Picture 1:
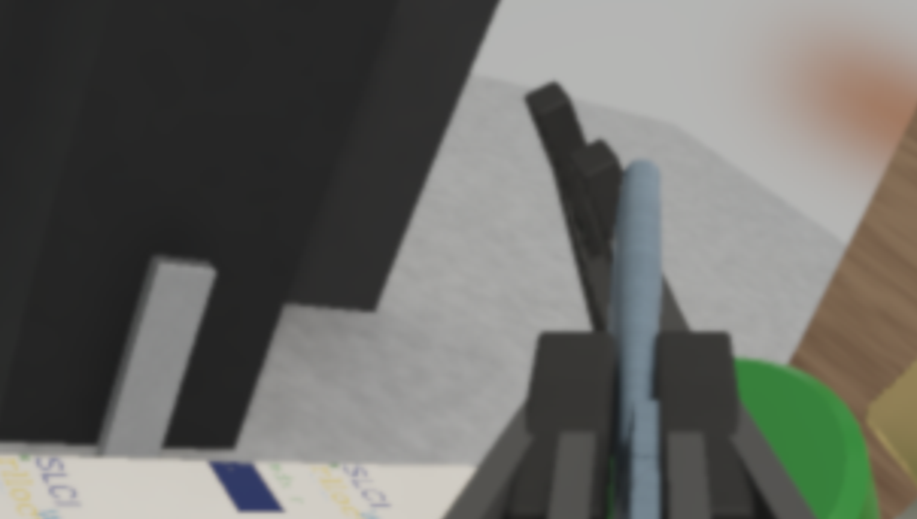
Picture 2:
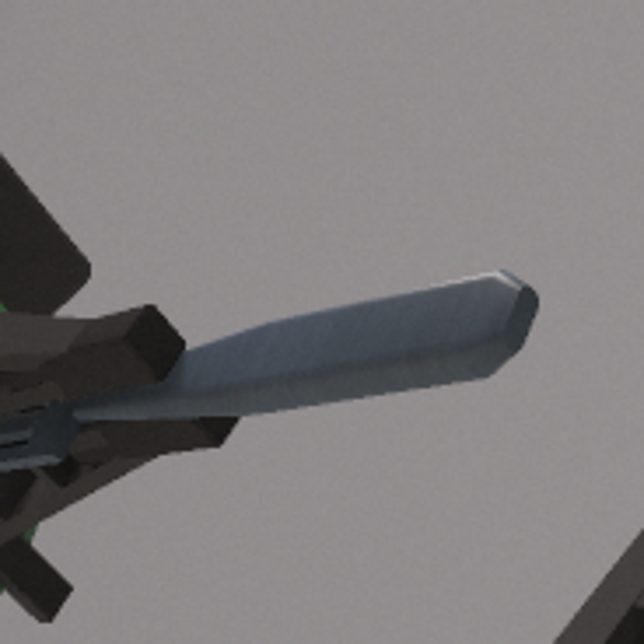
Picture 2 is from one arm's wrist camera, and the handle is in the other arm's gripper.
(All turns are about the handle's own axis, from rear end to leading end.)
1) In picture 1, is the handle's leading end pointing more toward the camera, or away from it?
Away

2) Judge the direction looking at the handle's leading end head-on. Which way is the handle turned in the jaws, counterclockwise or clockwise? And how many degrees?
Counterclockwise, 9°

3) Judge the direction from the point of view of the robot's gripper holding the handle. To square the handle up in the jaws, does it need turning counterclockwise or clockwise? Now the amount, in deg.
Counterclockwise, 9°

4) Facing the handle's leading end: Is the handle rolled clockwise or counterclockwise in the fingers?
Counterclockwise
